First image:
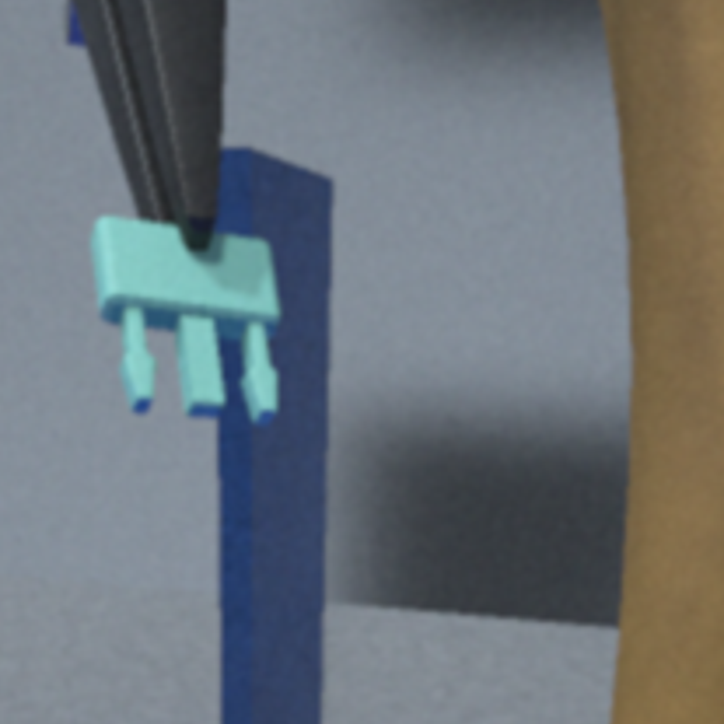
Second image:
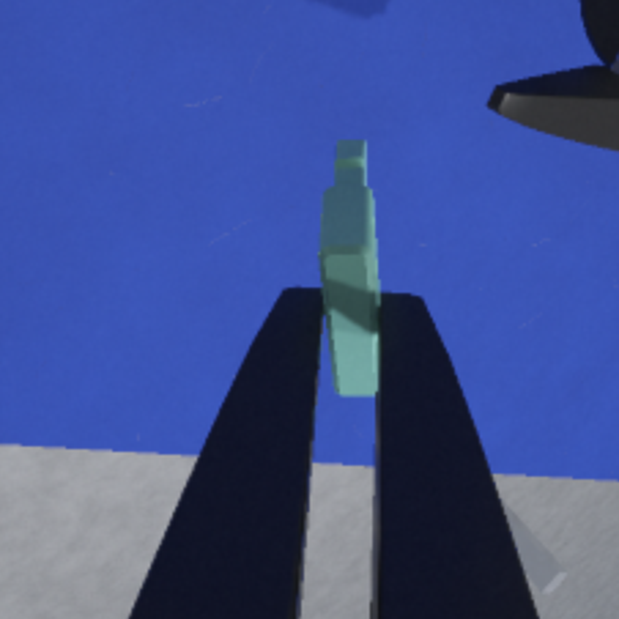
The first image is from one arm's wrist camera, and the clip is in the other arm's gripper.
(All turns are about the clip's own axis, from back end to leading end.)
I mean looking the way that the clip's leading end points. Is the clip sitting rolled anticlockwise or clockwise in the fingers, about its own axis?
Anticlockwise
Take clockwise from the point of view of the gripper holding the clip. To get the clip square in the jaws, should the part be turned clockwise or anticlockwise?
Clockwise
